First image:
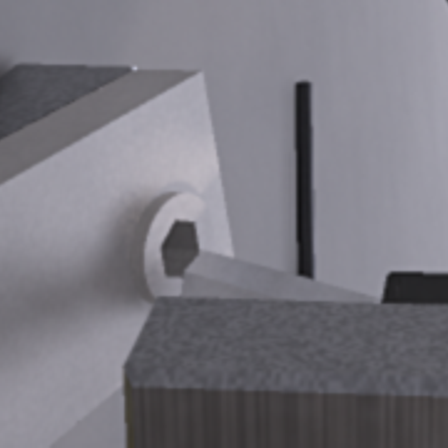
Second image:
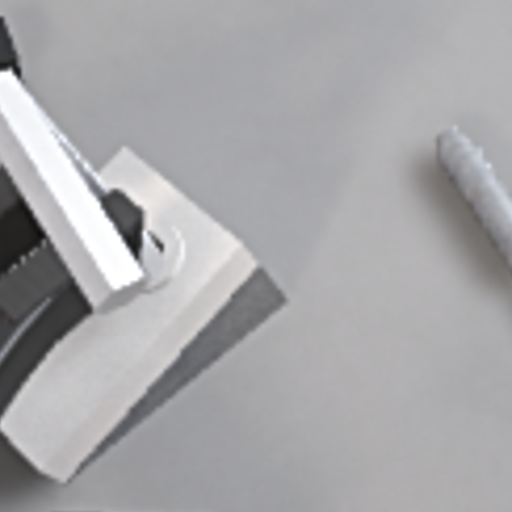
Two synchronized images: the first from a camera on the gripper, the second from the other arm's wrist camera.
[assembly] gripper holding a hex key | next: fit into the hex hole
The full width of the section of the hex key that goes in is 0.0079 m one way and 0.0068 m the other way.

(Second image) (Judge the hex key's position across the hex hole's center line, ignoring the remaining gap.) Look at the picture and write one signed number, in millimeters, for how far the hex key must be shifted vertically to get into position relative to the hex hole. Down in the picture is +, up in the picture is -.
-3.3 mm
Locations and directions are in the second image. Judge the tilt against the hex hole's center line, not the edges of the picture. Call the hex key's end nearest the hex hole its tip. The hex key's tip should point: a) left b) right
b
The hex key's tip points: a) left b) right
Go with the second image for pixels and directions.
a
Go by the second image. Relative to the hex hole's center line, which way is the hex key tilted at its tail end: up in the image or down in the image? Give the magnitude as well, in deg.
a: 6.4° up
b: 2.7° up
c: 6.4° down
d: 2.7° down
c
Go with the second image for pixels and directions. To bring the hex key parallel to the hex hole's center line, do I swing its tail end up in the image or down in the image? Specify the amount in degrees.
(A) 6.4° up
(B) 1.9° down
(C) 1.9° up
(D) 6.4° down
A
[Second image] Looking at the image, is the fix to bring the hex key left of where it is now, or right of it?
The fix is to bring it left.
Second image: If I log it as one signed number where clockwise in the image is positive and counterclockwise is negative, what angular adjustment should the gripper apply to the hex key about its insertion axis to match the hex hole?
-14.4°
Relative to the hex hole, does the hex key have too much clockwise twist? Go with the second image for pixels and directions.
Yes.
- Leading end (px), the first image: (196, 279)
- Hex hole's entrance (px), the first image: (180, 248)
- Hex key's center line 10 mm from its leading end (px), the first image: (262, 298)
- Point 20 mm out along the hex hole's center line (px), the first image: (311, 261)
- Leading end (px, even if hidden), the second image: (144, 263)
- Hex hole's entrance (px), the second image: (143, 252)
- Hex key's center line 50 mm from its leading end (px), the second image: (69, 182)
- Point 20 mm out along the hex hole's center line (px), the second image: (103, 212)
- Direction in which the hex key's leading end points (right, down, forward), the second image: [0.19, 0.31, 0.93]
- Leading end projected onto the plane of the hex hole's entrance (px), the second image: (149, 268)
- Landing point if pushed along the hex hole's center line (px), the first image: (177, 277)
